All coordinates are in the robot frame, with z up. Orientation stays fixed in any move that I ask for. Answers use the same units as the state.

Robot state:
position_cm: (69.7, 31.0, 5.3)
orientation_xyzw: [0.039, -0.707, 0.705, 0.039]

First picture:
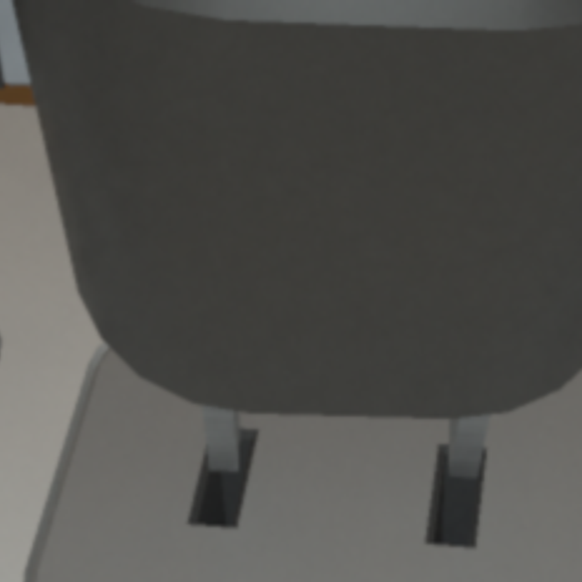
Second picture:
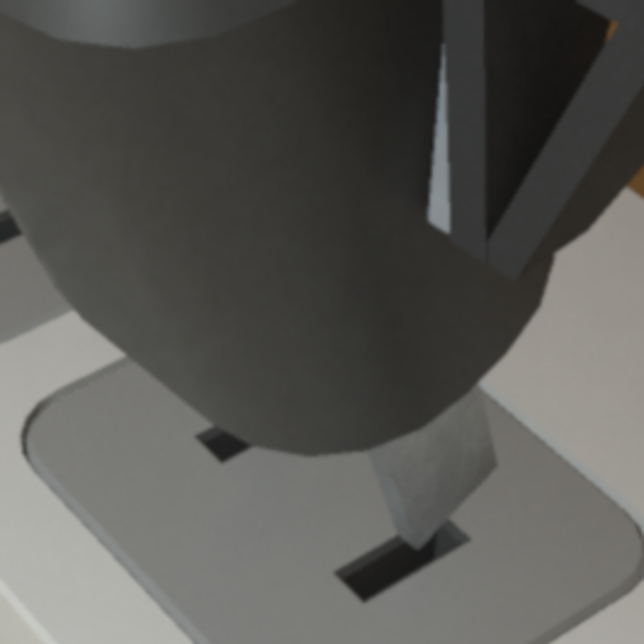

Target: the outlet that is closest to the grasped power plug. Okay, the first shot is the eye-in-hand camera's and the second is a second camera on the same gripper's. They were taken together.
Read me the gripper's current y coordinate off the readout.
31.0 cm
